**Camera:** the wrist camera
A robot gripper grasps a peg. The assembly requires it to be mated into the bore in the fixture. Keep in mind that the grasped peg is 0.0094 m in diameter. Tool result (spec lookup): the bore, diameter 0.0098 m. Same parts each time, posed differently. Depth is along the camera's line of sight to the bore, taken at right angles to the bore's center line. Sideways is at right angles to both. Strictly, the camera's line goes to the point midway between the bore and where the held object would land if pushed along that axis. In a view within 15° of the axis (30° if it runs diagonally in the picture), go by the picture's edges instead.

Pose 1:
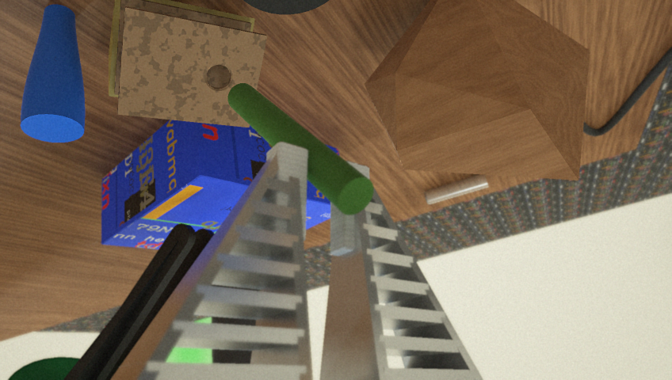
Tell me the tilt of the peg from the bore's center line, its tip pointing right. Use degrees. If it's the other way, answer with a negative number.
-7

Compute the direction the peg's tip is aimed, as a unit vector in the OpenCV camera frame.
[-0.52, -0.47, 0.72]

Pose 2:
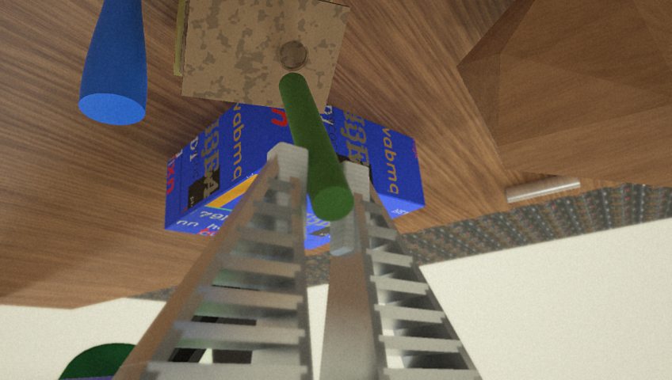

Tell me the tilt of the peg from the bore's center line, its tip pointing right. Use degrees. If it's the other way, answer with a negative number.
5

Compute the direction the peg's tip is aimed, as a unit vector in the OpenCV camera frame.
[-0.20, -0.56, 0.80]

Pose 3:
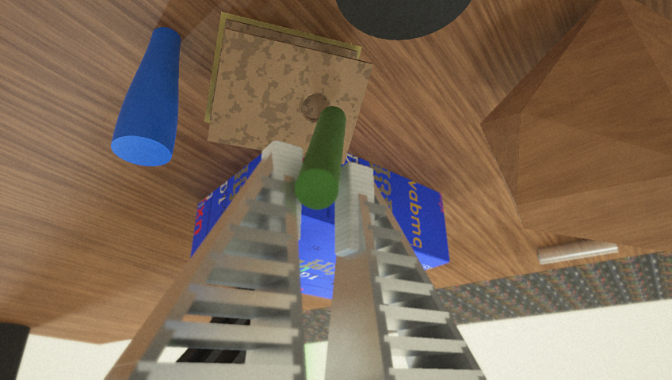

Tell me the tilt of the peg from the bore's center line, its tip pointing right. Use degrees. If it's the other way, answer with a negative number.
9

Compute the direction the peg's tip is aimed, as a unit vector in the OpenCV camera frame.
[0.04, -0.36, 0.93]

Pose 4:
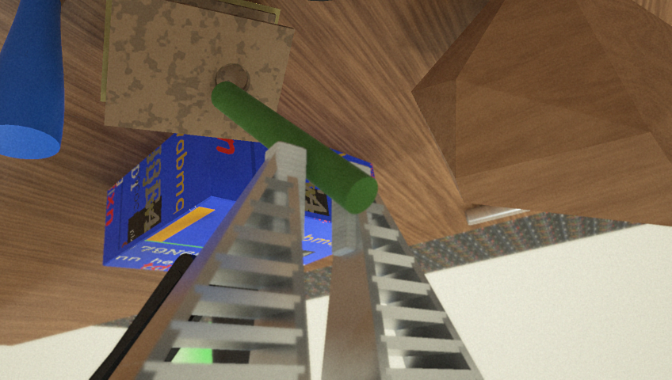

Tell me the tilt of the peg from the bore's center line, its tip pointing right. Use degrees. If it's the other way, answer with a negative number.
-14

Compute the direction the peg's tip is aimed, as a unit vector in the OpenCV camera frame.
[-0.61, -0.46, 0.65]

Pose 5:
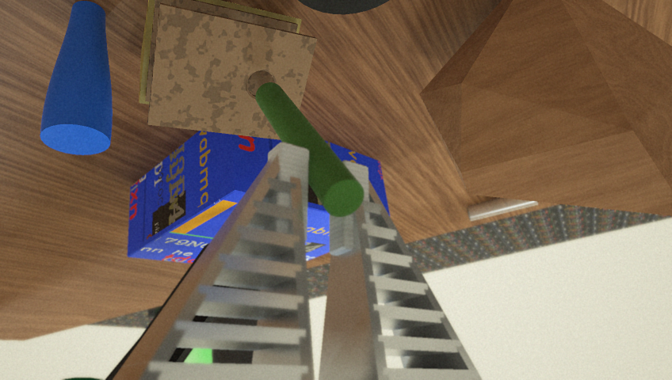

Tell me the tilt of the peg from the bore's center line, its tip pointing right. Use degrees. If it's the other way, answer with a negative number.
0

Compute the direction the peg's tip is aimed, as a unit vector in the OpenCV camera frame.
[-0.35, -0.49, 0.80]

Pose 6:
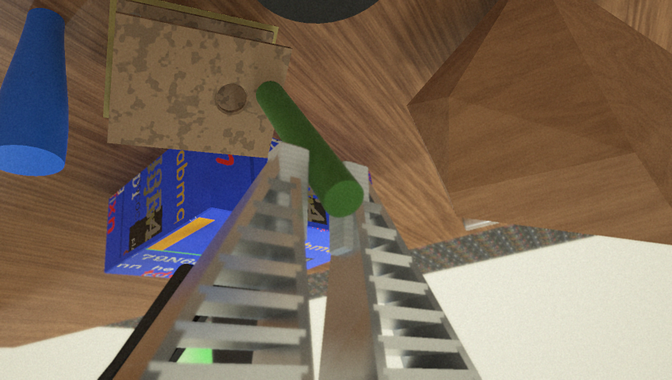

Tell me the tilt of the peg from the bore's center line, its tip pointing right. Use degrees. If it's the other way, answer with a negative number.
0

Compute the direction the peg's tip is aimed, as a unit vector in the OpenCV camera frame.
[-0.35, -0.50, 0.79]

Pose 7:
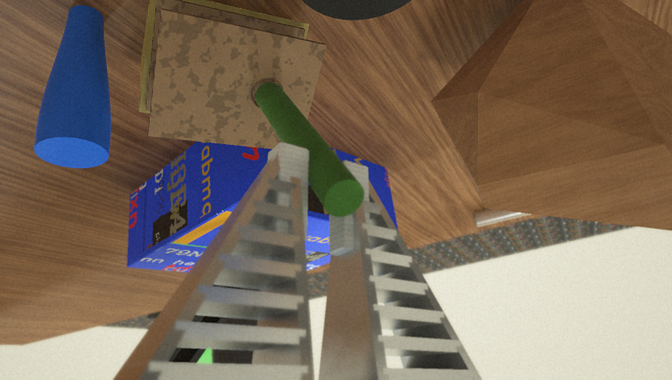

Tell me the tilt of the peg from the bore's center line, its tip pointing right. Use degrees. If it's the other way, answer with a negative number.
0

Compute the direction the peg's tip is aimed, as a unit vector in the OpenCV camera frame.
[-0.36, -0.49, 0.79]

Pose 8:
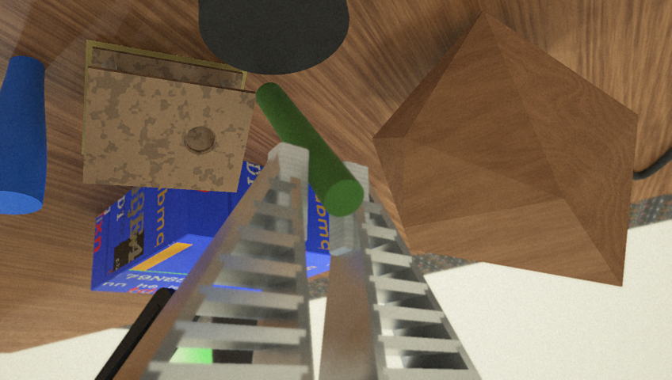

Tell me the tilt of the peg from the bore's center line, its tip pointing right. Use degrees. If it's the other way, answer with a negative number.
0

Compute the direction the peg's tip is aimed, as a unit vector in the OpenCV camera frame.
[-0.35, -0.49, 0.80]
